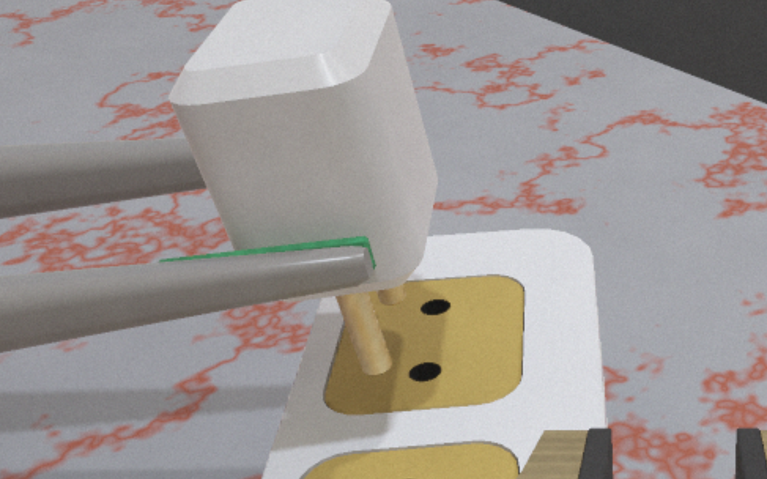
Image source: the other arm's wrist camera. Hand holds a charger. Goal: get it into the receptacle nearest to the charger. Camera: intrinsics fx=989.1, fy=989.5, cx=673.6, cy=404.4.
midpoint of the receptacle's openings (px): (430, 338)
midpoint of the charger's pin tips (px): (386, 332)
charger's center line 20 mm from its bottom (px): (347, 218)
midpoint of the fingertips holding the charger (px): (389, 196)
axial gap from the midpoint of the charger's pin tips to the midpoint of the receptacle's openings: 6.6 mm
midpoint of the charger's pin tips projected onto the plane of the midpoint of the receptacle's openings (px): (394, 366)

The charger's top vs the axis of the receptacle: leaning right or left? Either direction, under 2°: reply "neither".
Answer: left

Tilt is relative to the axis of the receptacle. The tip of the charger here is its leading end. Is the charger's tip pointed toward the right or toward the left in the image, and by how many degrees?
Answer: Toward the right, 4°

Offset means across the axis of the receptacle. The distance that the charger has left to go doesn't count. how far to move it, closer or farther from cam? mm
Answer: farther, 6.0 mm
